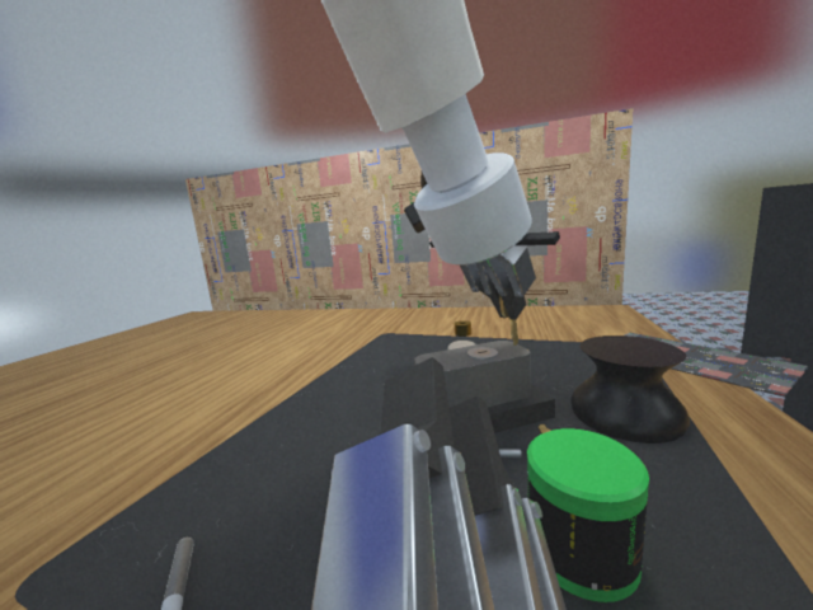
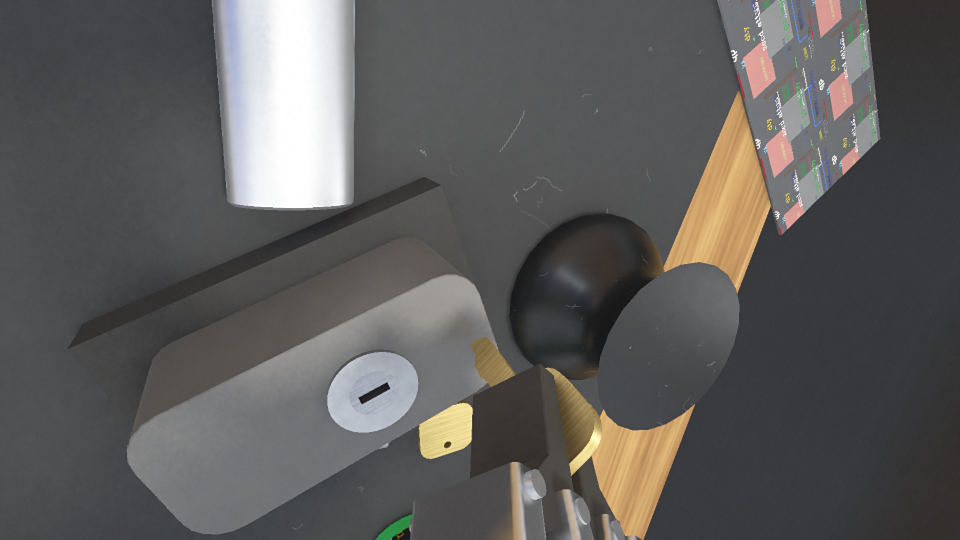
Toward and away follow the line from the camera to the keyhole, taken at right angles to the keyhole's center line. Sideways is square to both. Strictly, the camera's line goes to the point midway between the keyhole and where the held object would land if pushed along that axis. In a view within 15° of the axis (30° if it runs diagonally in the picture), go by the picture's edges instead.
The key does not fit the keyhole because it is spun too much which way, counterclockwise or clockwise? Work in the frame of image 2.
counterclockwise

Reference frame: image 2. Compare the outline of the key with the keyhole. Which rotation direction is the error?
Counterclockwise

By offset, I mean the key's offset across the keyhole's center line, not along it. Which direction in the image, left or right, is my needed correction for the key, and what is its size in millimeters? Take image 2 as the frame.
Left, 33.2 mm

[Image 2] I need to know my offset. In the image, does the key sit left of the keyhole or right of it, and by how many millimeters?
Right of it, 33.2 mm

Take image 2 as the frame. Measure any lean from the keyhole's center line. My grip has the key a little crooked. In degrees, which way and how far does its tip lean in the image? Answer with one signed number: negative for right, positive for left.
-5°

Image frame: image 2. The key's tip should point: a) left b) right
a
